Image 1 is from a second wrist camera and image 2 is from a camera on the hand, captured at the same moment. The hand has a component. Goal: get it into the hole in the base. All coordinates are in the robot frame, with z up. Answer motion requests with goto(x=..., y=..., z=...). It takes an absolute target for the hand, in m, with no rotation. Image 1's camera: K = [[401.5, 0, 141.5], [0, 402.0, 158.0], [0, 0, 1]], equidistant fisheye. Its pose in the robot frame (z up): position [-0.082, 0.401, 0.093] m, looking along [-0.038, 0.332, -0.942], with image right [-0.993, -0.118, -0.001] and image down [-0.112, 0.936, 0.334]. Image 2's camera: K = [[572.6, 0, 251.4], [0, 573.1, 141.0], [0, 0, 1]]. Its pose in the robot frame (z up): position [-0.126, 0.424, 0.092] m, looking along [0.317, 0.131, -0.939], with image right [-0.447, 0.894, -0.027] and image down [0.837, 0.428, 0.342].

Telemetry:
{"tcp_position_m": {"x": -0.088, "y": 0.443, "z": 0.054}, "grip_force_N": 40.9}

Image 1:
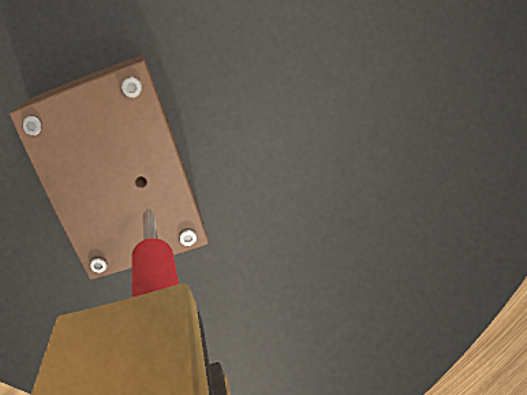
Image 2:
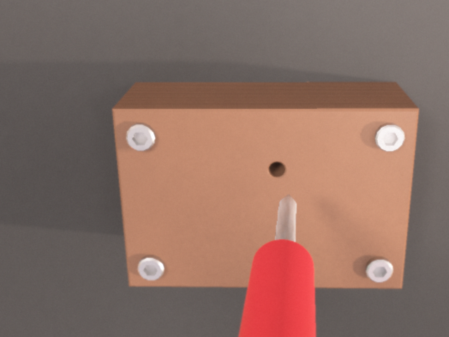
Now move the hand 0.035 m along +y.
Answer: goto(x=-0.088, y=0.478, z=0.054)
